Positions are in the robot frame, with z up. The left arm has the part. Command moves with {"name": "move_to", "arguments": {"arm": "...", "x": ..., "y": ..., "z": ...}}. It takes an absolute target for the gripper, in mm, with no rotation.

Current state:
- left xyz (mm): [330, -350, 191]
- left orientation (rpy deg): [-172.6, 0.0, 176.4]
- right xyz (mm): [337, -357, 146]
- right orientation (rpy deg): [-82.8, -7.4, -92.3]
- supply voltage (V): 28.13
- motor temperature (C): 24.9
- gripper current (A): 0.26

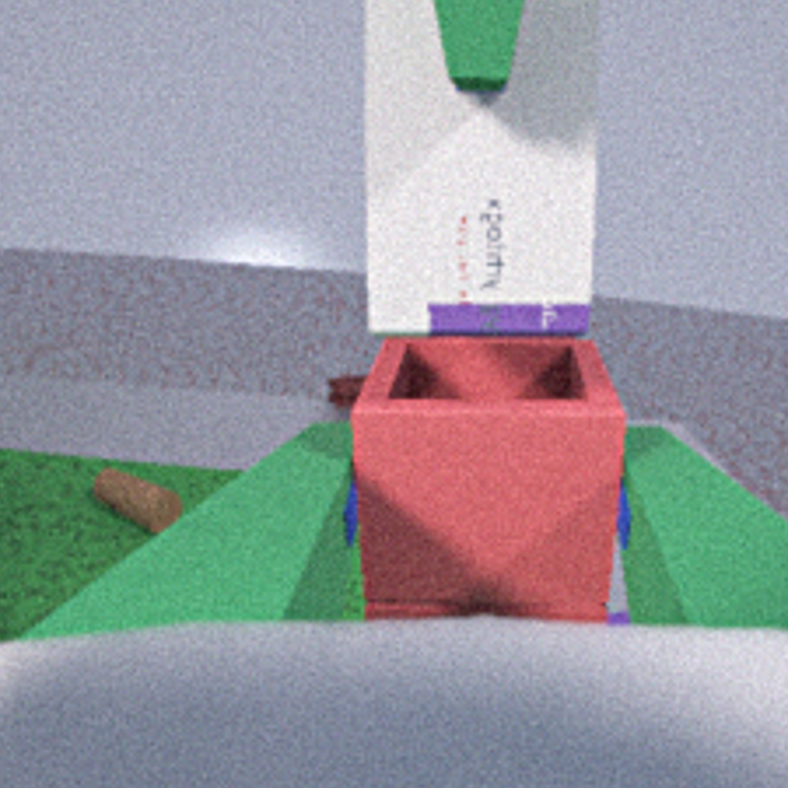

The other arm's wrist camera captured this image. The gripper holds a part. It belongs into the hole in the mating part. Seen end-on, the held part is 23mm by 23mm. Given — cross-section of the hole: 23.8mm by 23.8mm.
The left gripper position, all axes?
[330, -350, 191]

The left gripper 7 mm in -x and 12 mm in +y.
{"name": "move_to", "arguments": {"arm": "left", "x": 323, "y": -338, "z": 191}}
